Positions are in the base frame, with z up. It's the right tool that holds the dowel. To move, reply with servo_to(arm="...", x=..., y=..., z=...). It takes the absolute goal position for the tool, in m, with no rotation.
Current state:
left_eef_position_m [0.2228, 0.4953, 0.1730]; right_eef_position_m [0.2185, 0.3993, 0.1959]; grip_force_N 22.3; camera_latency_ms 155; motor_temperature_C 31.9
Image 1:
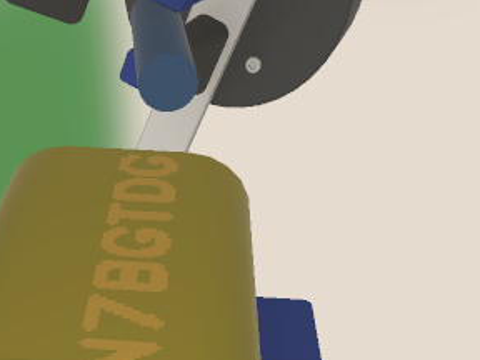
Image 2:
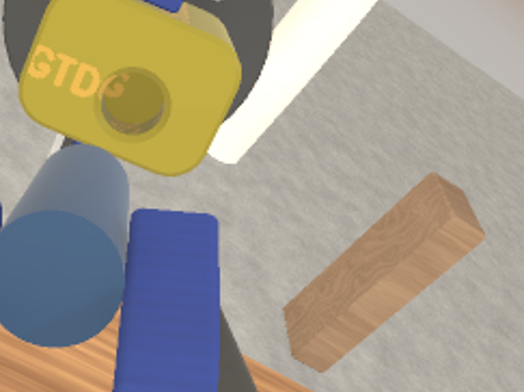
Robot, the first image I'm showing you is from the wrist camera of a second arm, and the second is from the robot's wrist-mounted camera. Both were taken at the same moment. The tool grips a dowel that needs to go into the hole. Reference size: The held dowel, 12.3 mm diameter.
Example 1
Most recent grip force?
22.3 N

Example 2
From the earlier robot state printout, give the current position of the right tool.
[0.2185, 0.3993, 0.1959]
